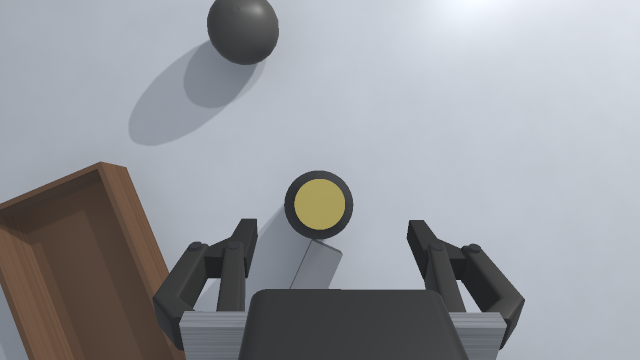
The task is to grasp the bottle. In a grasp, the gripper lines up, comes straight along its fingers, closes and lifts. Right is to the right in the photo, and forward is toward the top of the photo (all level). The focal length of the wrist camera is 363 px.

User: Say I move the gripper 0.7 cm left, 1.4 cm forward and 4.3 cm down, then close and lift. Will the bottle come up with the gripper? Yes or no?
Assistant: Yes
